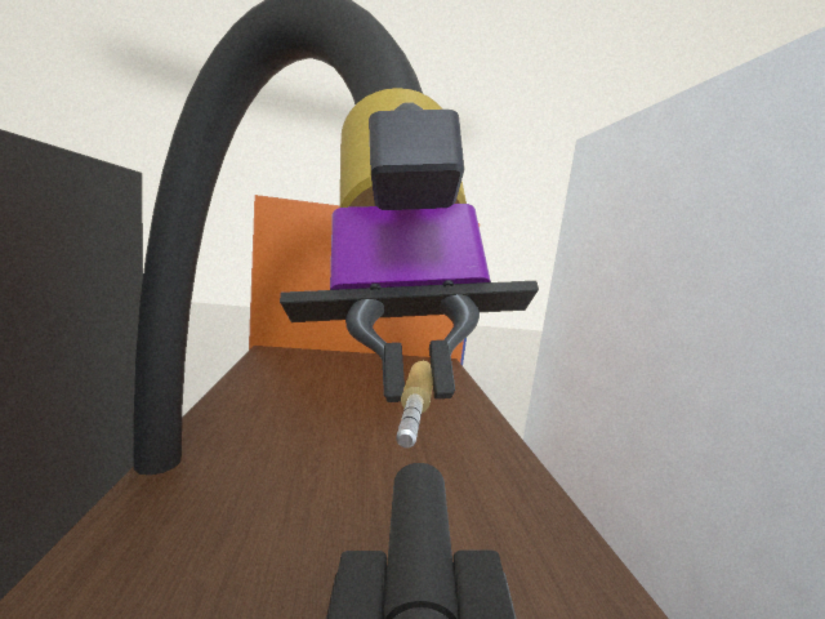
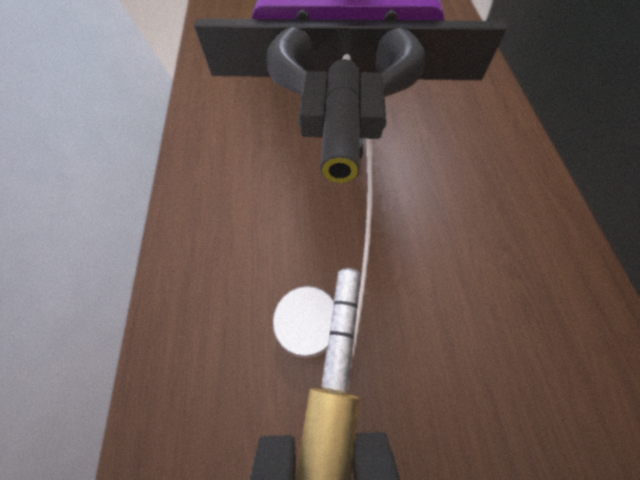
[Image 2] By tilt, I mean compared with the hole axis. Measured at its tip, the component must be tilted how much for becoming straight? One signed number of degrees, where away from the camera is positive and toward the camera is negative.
+5.0°
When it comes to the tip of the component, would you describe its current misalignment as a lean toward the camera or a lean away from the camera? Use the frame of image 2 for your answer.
Toward
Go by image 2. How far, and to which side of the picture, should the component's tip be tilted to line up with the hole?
6.0° to the left
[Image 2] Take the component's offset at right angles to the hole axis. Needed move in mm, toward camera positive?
8.6 mm
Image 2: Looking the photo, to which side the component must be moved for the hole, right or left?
Left
